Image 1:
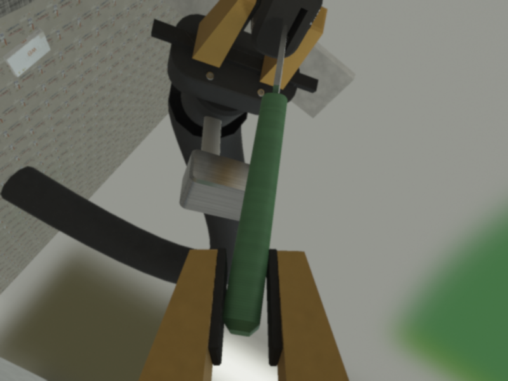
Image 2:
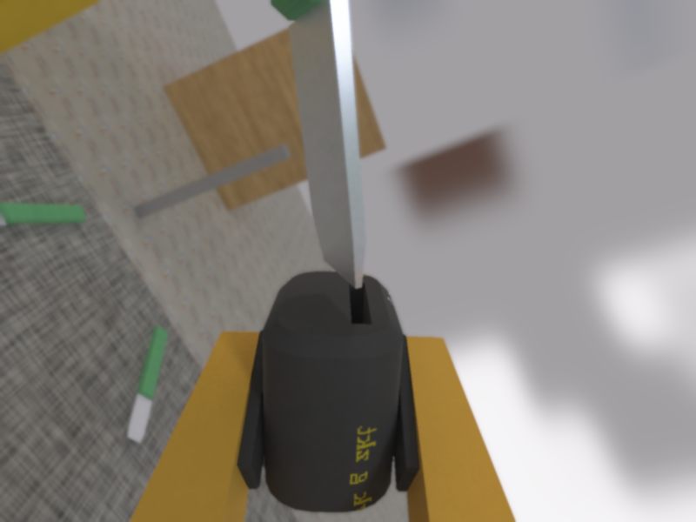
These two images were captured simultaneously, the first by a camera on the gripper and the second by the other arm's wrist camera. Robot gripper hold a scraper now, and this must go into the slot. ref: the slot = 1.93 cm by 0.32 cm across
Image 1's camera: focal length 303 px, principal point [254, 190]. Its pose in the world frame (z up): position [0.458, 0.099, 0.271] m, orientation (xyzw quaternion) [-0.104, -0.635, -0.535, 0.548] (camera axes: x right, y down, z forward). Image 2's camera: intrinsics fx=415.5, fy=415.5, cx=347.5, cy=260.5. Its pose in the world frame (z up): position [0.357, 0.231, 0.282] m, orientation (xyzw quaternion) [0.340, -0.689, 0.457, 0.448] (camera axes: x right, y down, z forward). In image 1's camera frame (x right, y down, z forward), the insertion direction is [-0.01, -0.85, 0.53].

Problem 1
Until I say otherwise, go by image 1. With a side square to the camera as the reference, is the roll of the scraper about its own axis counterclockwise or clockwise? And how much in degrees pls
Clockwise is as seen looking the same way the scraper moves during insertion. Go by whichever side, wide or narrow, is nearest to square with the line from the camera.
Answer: 2 deg counterclockwise
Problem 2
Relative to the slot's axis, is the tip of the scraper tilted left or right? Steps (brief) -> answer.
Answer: Tip at [283, 41]
50 mm back along its center line: [270, 132]
If it were straight, that would be at [294, 130]
The difference has a component of 24.1 px left
At about 3.04 px/mm, that's 24.1 / 3.04 = 7.9 mm
Its back end leans asin(7.9 / 50) = 9° that way, so its tip points right
=> Right
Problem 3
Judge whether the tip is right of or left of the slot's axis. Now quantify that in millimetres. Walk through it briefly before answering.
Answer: Tip at [283, 41], slot at [292, 30]
Gap along the axis ≈ 5.8 mm
Pushed straight in, it lands at [283, 33]
Its miss has a component of 10.1 px left
Scale that way ≈ 2.4 px/mm
Offset = 10.1 / 2.4 = 4.2 mm
=> 4.2 mm left
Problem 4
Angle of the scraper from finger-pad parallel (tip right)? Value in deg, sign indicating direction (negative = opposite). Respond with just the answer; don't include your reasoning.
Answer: 8
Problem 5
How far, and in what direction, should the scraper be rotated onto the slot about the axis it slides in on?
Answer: 22 degrees clockwise
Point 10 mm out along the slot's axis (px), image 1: [294, 44]
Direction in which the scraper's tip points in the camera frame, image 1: [0.14, -0.85, 0.50]
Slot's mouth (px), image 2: [358, 300]
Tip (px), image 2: [341, 272]
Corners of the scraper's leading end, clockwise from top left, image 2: [323, 260], [329, 259], [361, 287], [355, 288]
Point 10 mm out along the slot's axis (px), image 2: [361, 244]
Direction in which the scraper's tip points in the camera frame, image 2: [0.09, 0.93, 0.36]
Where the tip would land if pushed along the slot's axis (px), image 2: [339, 305]
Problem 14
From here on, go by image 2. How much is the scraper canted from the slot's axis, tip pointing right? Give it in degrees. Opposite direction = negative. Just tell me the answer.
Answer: 7
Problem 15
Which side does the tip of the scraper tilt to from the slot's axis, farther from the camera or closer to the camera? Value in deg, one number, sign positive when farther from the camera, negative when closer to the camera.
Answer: 5
